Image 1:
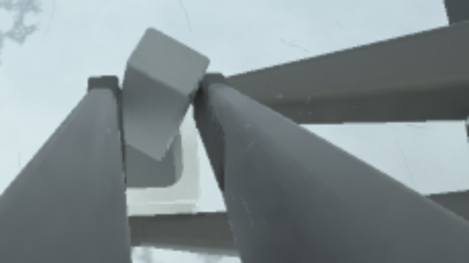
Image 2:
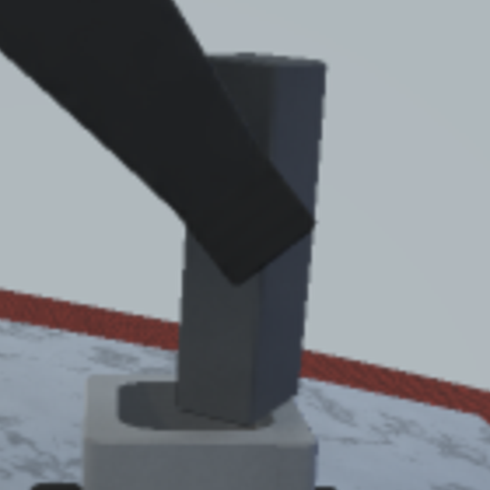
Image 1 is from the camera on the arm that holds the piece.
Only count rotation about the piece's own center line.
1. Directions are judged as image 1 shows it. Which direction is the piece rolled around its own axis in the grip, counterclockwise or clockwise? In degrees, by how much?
32 degrees clockwise

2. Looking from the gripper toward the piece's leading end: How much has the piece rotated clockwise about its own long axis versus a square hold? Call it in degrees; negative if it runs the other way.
32

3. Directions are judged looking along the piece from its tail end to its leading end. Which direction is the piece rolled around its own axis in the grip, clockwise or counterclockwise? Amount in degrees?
32 degrees clockwise

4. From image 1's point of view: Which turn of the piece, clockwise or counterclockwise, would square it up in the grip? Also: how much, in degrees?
32 degrees counterclockwise
